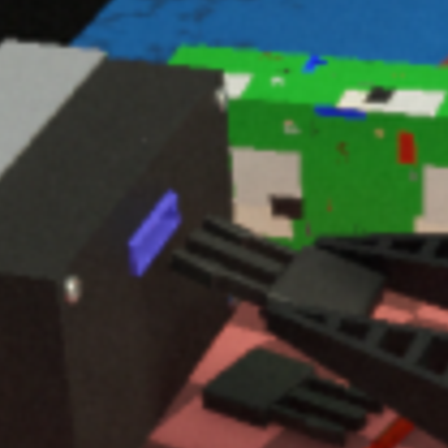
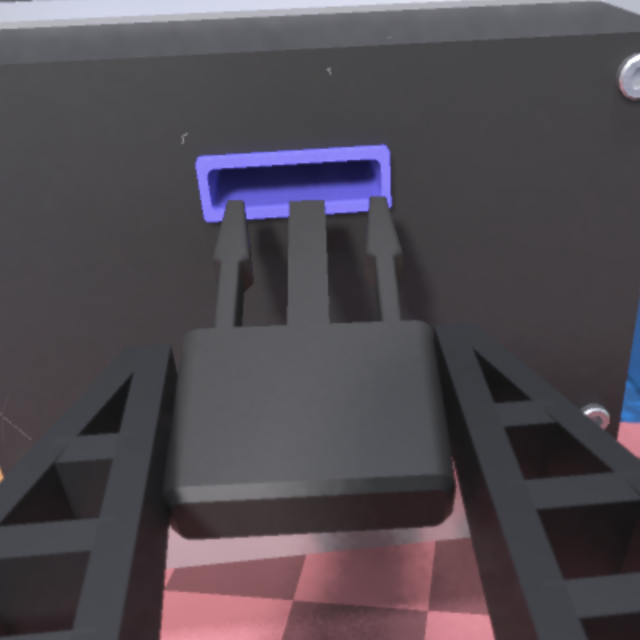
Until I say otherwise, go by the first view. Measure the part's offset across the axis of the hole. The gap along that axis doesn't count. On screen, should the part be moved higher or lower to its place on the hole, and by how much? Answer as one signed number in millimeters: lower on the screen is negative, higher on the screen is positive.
+0.7 mm
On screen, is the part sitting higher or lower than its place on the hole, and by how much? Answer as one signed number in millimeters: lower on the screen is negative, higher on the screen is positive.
-0.7 mm
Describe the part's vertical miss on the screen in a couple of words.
Too far down
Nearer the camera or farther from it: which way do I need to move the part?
Nearer the camera.
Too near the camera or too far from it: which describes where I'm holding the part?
Too far from it.
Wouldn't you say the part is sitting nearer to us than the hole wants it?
No
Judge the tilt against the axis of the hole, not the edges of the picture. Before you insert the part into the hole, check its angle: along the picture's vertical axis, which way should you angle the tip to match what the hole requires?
Down
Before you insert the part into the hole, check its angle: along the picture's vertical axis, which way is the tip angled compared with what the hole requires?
Up
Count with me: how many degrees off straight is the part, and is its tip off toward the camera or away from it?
6 degrees, toward the camera.
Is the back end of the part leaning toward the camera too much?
No
